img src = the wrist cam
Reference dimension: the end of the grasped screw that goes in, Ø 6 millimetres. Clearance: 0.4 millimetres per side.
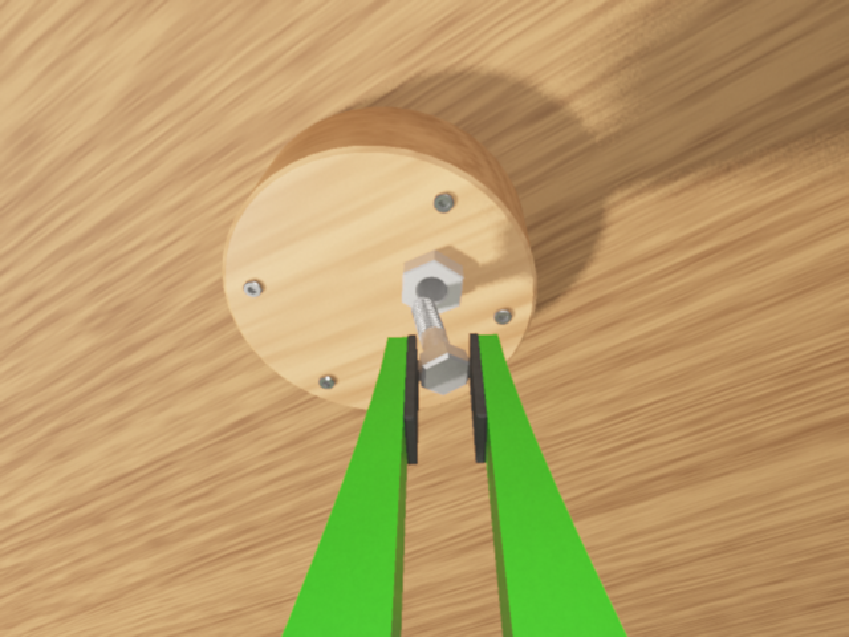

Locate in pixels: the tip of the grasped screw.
(423, 307)

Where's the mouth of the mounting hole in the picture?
(432, 290)

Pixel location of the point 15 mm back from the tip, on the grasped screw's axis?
(436, 347)

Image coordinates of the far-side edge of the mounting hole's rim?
(431, 303)

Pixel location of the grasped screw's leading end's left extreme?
(410, 307)

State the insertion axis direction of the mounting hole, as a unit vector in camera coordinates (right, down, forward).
[0.04, -0.58, 0.81]

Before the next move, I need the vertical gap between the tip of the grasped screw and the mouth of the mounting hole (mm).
2.0

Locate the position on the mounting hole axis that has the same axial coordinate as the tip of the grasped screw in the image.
(431, 295)

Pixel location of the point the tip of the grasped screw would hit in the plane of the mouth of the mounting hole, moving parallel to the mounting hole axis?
(423, 302)

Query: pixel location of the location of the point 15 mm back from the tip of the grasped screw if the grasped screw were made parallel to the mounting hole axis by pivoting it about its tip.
(420, 348)

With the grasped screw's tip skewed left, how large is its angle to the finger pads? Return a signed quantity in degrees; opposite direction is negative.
11

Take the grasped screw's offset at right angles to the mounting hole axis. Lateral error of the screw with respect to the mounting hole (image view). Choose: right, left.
Left

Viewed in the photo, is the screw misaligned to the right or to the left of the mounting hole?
Left

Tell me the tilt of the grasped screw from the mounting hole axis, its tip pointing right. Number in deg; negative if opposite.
-13

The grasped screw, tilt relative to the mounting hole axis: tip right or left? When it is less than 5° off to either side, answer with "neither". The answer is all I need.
Left

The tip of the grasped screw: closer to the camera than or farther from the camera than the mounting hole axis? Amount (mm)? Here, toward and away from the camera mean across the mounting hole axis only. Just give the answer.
3.3 mm farther

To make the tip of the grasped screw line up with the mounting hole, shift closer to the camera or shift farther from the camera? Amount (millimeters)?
3.3 mm closer
